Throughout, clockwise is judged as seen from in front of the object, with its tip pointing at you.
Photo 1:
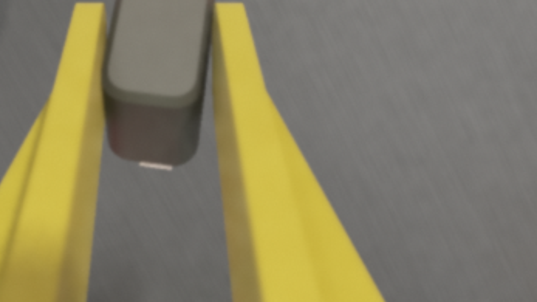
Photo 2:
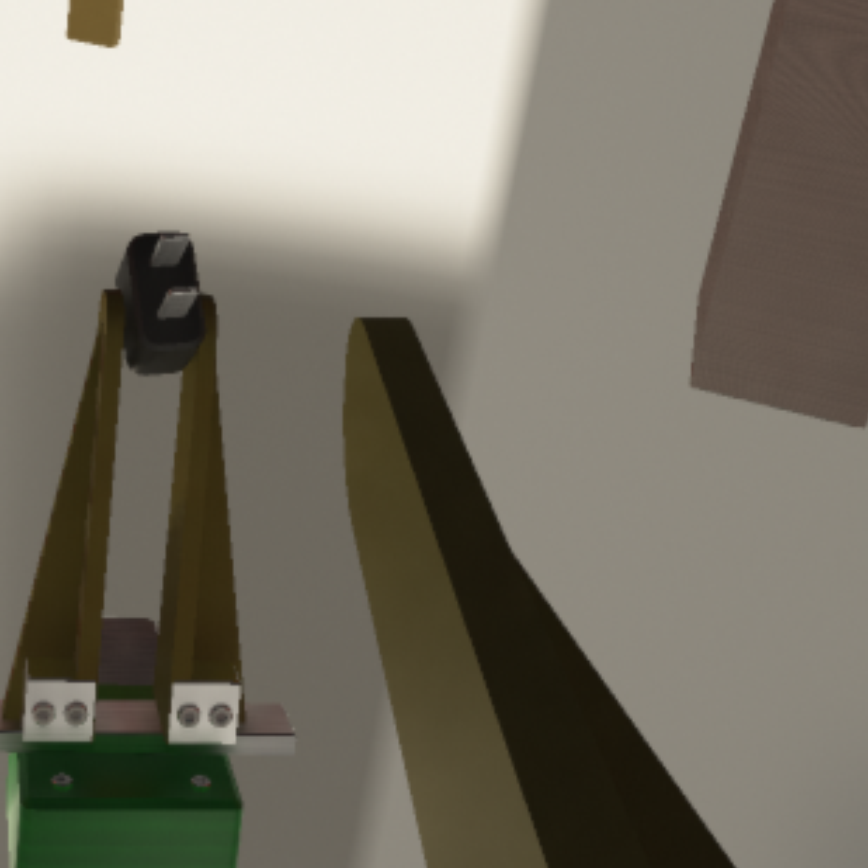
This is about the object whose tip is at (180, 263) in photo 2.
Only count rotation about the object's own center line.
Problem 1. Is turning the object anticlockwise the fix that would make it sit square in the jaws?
No
